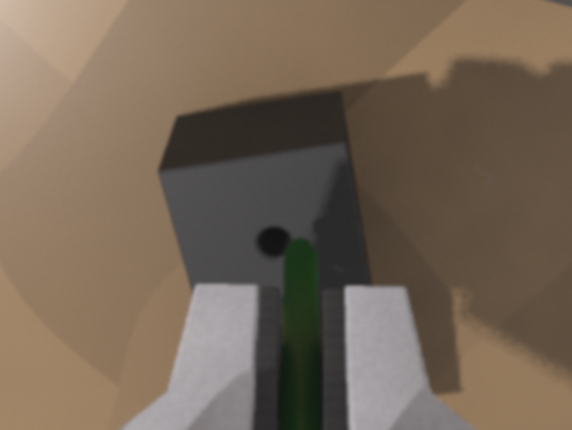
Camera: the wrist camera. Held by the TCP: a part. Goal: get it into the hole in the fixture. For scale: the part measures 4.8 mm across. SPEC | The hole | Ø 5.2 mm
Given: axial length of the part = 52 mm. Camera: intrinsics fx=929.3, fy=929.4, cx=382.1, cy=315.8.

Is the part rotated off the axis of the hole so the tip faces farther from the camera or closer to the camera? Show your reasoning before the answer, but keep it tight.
Tip at (300, 247)
30 mm back along its center line: (300, 370)
If it were straight, that would be at (298, 364)
The difference has a component of 5.9 px farther from the camera
At about 6.82 px/mm, that's 5.9 / 6.82 = 0.9 mm
Its rear end leans asin(0.9 / 30) = 2° that way, so its tip points closer to the camera
=> closer
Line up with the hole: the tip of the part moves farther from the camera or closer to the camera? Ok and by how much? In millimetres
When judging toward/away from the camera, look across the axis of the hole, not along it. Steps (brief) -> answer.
Tip at (300, 247), hole at (274, 243)
Gap along the axis ≈ 5.6 mm
Pushed straight in, it lands at (300, 230)
Its miss has a component of 14.3 px closer to the camera
Scale that way ≈ 5.84 px/mm
Offset = 14.3 / 5.84 = 2.4 mm
=> 2.4 mm farther
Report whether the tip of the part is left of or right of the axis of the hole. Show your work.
Tip at (300, 247), hole at (274, 243)
Gap along the axis ≈ 5.6 mm
Pushed straight in, it lands at (300, 230)
Its miss has a component of 25.5 px right
Scale that way ≈ 6.58 px/mm
Offset = 25.5 / 6.58 = 3.9 mm
=> right
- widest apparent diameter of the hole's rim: 34 px
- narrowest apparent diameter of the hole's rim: 30 px
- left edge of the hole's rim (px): (257, 242)
